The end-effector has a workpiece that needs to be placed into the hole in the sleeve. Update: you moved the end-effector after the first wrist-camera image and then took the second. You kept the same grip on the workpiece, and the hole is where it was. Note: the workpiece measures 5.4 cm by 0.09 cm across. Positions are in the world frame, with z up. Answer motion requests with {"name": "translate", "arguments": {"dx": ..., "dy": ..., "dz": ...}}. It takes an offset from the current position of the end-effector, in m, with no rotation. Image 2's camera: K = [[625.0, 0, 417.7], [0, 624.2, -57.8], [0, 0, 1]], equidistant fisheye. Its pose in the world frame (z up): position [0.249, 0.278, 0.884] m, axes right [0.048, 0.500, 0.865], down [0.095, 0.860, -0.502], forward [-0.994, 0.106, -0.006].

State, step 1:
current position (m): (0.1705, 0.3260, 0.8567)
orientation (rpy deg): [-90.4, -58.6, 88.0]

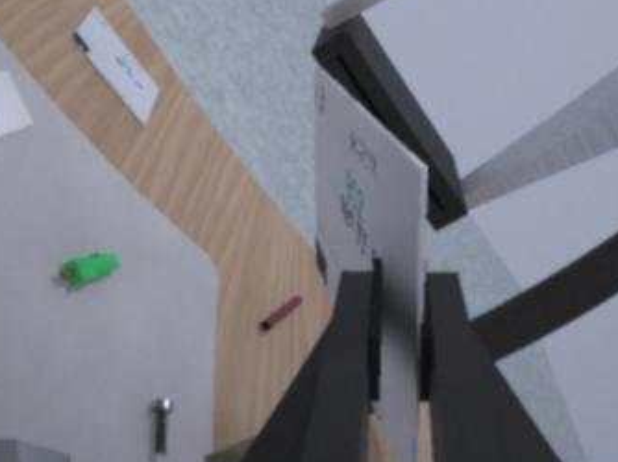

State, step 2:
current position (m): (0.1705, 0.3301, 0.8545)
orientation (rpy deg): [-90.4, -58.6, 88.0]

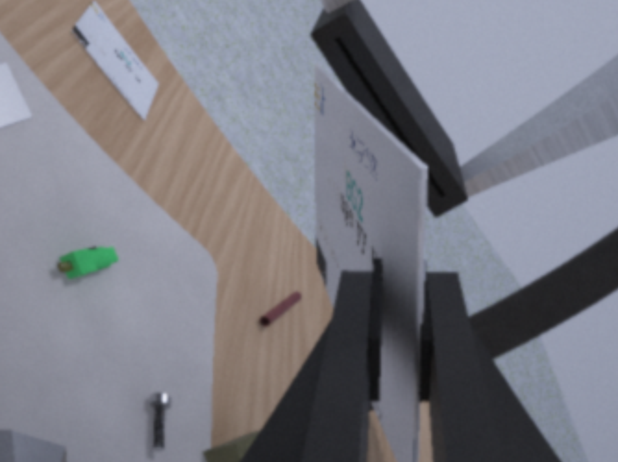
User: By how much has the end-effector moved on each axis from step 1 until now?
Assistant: (0.0000, 0.0041, -0.0022)

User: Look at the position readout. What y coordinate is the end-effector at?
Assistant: 0.3301 m

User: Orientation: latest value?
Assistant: [-90.4, -58.6, 88.0]
